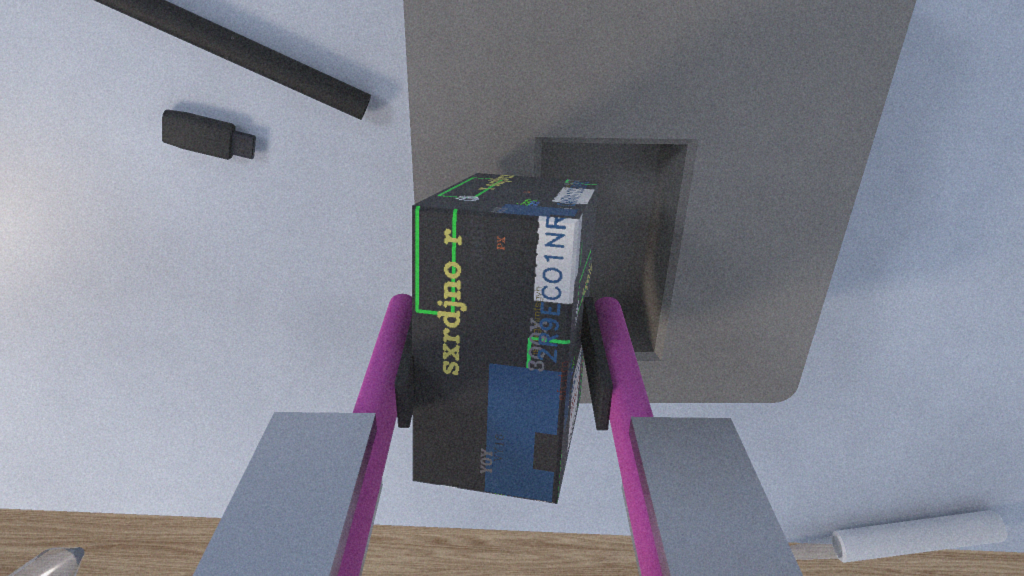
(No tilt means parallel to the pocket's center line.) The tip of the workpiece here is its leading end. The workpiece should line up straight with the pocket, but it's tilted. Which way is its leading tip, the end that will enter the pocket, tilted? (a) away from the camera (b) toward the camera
a
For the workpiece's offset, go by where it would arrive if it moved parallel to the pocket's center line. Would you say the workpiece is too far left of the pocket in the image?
Yes
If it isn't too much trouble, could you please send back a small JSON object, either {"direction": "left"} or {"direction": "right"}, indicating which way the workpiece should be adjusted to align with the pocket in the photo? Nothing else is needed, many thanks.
{"direction": "right"}
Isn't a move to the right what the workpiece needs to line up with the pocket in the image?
Yes
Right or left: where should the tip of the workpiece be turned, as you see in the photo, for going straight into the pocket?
left
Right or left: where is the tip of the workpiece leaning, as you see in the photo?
right
